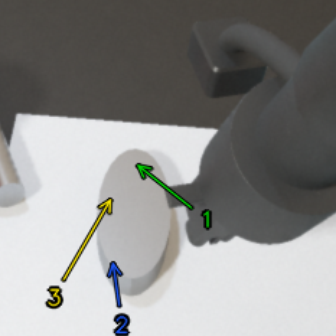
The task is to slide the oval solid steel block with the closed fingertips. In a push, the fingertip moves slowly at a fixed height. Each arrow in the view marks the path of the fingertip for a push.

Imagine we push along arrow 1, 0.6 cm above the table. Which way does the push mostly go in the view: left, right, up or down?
left

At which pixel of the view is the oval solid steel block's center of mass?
(133, 218)

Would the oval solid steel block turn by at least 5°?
Yes.
